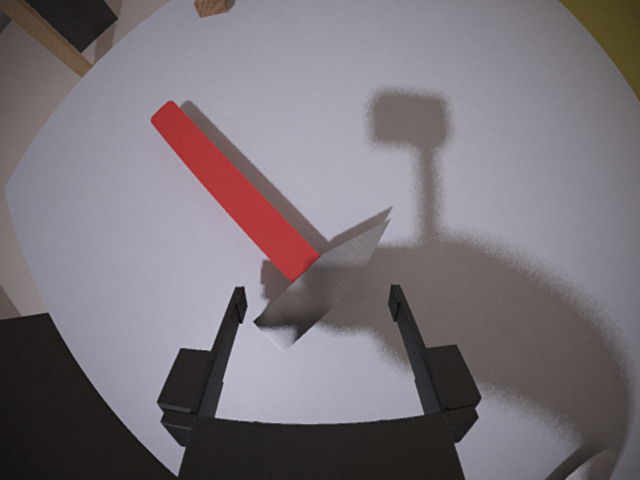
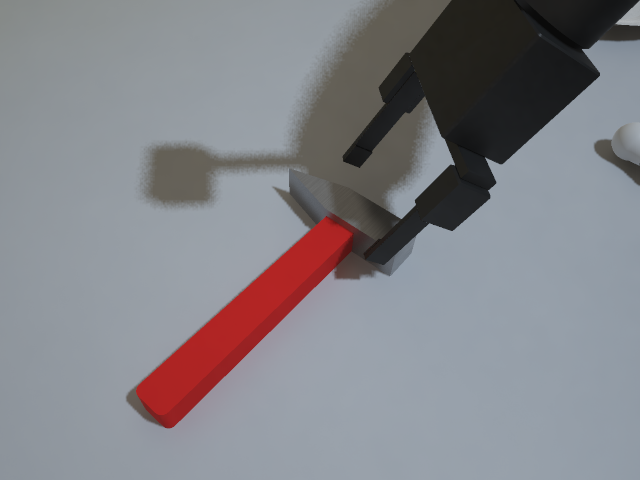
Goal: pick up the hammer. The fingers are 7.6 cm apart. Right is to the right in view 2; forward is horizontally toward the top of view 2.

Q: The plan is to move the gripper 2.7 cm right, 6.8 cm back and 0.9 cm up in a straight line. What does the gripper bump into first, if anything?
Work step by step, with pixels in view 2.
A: Path of the gripper's tip: (361, 207) to (419, 293)
Height above the table: 2.6 cm to 3.5 cm
Nothing is in the way.
Answer: Nothing
